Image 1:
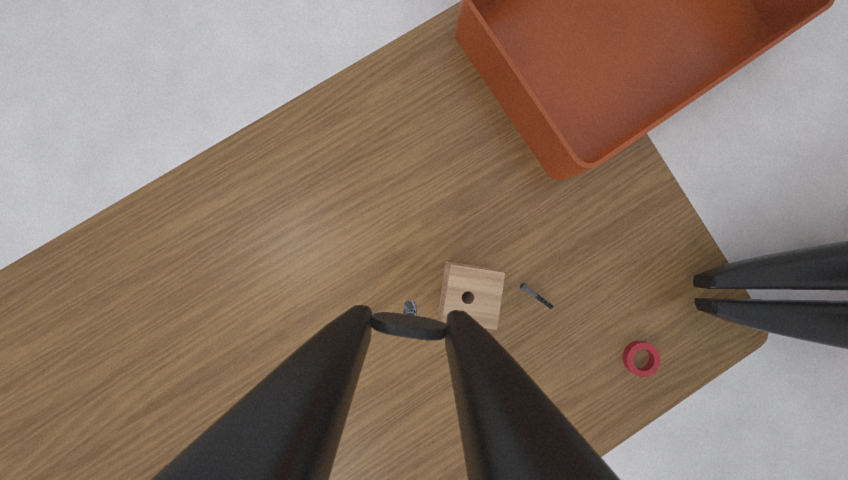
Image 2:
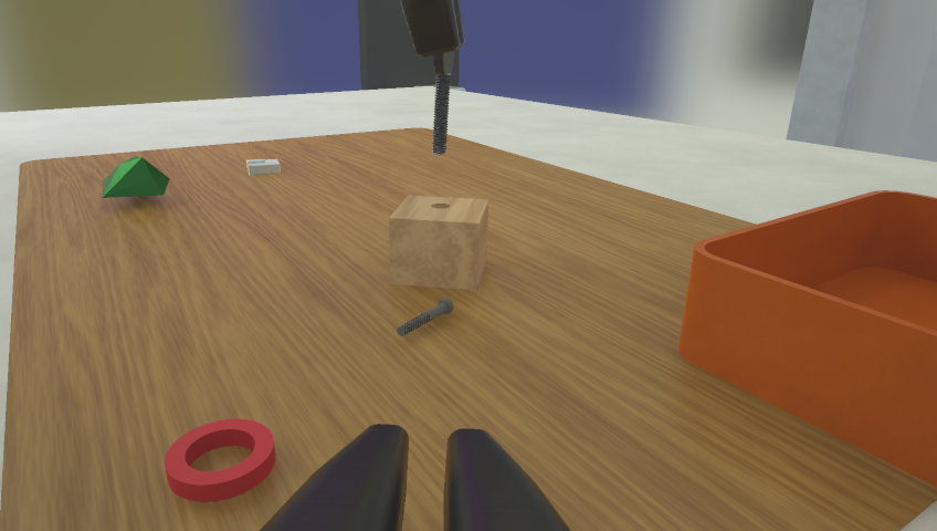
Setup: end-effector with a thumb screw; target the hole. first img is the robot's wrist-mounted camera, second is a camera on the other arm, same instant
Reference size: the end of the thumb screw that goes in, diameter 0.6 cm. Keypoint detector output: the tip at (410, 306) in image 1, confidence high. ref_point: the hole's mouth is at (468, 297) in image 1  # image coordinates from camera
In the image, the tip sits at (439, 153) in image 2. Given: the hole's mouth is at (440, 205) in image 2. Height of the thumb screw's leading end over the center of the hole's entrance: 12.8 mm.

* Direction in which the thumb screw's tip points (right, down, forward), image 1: [-0.04, 0.08, 1.00]
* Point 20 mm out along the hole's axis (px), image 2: (440, 150)
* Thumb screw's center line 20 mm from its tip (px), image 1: (409, 314)

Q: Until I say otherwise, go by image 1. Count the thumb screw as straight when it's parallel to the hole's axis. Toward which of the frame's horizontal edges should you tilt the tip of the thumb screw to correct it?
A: Toward the top edge
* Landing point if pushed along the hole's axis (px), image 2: (438, 184)
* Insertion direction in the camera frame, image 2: [-0.01, 0.93, 0.36]
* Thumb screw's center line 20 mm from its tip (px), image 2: (441, 101)

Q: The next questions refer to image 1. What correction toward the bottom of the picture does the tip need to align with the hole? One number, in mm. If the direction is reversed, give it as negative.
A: -1.3

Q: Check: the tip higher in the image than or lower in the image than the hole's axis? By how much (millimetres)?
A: 1.3 mm lower
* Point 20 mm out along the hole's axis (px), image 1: (476, 306)
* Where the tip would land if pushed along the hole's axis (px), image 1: (410, 300)
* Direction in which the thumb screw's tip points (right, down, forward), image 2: [-0.07, 0.93, 0.36]
